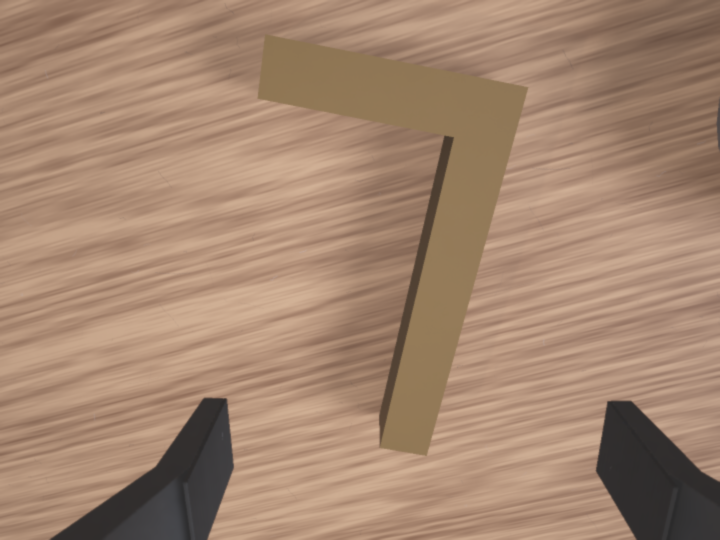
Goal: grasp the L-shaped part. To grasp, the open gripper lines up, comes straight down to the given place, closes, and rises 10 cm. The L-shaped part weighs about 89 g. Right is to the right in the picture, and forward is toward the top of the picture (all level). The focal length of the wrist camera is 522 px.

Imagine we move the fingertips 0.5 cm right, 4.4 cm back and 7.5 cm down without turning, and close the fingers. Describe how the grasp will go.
The fingers miss it, and close on air.

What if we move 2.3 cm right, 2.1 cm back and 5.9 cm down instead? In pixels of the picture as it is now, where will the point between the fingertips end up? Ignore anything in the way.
(464, 382)

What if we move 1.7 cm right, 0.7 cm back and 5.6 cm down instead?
(450, 351)

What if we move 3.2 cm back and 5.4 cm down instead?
(399, 415)

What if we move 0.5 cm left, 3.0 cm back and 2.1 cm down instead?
(389, 477)

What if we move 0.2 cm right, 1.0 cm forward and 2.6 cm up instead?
(438, 480)

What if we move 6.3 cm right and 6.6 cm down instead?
(580, 320)

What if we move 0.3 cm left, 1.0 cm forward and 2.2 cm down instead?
(398, 351)

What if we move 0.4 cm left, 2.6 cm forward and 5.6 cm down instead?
(392, 256)
